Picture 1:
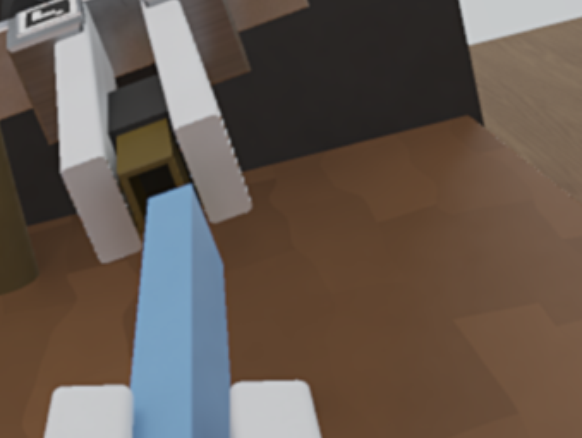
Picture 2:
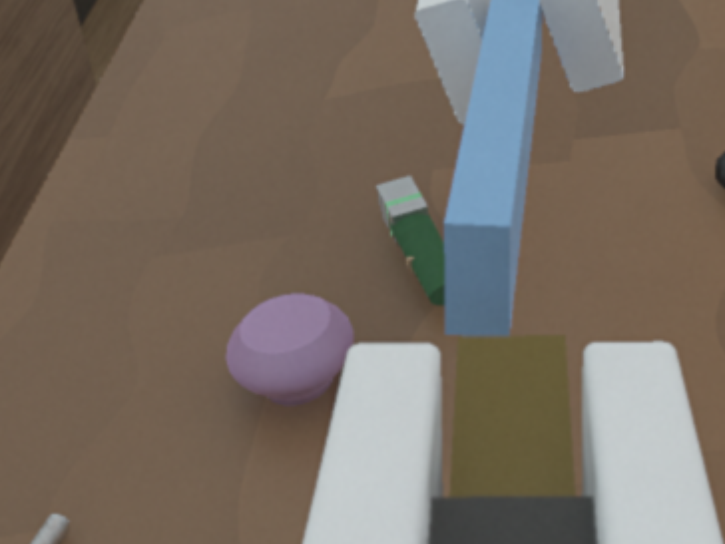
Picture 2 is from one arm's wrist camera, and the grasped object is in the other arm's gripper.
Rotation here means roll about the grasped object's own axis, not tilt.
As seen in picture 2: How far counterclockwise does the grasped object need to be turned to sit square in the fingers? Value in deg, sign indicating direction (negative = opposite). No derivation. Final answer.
20

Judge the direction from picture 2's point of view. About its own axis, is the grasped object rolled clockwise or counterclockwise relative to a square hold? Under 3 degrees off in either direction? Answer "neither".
clockwise

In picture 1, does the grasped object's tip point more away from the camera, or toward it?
away

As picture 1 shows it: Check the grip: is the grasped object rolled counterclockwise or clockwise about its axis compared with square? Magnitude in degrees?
counterclockwise, 20 degrees
